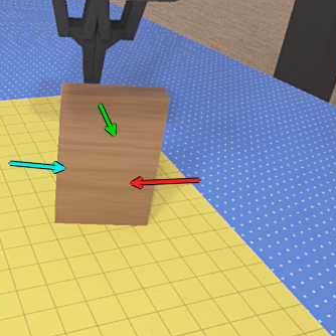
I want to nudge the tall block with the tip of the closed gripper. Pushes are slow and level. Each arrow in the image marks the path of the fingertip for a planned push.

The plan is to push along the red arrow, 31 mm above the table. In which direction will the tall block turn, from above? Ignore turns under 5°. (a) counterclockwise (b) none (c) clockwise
b
